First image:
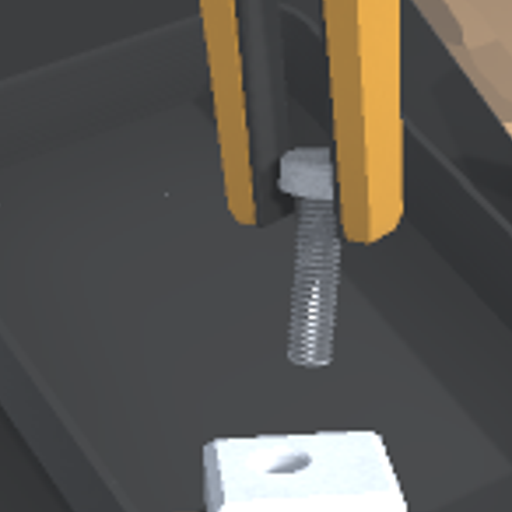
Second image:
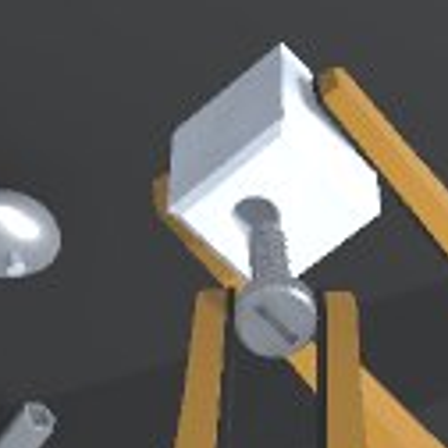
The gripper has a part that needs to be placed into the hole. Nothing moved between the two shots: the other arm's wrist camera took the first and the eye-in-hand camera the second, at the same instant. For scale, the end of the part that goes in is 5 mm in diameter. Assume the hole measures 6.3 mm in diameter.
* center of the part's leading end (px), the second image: [266, 238]
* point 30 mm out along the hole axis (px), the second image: [253, 348]
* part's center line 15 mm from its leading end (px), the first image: [320, 227]
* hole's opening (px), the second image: [253, 219]
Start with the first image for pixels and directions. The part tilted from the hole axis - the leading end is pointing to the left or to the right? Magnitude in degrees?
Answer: 5 degrees left
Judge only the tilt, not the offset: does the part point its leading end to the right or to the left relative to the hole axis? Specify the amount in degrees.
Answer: 5 degrees left
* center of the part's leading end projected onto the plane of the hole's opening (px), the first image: [310, 452]
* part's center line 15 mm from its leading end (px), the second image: [272, 293]
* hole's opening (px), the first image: [279, 460]
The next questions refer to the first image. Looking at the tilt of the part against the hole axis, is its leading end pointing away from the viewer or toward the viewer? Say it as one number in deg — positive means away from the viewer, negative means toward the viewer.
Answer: -3
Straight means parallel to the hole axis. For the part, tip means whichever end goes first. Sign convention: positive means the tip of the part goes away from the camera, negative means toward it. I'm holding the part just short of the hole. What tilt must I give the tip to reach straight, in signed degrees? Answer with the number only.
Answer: 3
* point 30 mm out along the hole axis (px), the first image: [273, 201]
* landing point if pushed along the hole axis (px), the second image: [265, 193]
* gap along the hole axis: 11.3 mm
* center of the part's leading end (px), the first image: [309, 359]
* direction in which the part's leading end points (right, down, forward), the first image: [-0.08, 0.91, 0.42]
